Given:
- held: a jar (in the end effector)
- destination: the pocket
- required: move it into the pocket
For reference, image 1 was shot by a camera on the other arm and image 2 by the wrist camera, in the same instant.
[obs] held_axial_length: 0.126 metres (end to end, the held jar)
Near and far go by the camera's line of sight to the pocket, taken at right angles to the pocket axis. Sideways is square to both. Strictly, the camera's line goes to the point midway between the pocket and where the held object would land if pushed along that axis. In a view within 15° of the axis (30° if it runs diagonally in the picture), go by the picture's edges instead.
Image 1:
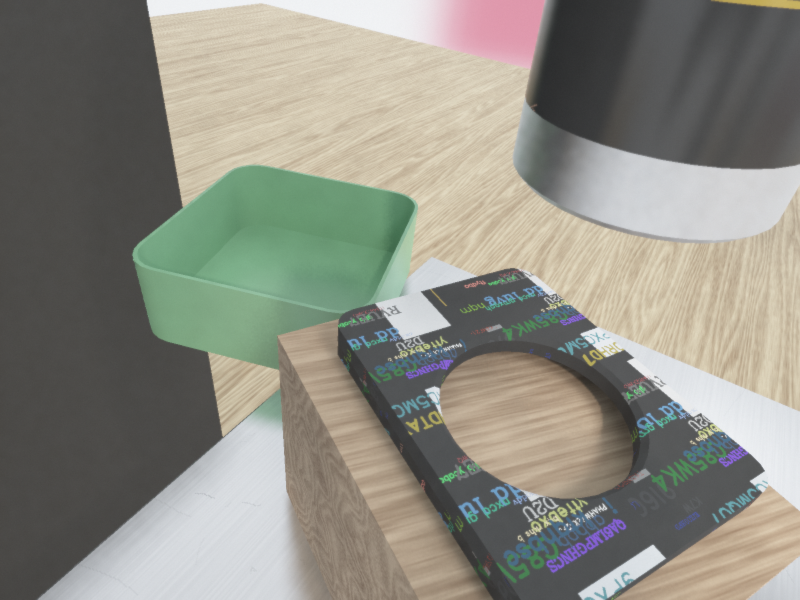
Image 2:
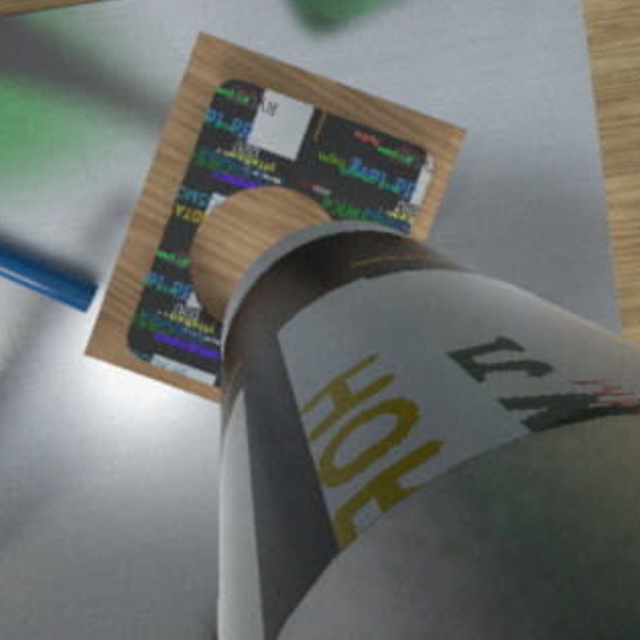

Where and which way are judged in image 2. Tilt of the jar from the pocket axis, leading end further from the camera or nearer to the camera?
Further

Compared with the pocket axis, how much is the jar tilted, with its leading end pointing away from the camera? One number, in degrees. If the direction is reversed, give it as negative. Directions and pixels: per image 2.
2.0

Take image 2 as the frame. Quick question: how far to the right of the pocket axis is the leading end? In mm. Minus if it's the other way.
10.6

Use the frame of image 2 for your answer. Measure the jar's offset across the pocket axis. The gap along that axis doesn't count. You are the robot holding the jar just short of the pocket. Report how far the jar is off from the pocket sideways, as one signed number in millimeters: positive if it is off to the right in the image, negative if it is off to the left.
+10.6 mm
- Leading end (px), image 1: [636, 182]
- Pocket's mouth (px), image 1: [539, 403]
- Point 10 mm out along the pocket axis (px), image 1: [547, 382]
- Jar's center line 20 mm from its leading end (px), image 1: [666, 100]
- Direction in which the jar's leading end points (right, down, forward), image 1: [-0.06, 0.79, 0.61]
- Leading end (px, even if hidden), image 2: [344, 342]
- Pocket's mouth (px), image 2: [268, 266]
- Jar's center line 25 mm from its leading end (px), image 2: [375, 391]
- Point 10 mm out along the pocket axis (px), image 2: [271, 274]
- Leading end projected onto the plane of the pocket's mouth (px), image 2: [296, 264]
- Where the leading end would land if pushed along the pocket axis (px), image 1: [552, 384]

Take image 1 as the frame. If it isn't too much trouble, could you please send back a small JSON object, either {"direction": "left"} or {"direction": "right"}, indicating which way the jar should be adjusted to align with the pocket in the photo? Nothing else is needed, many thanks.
{"direction": "left"}
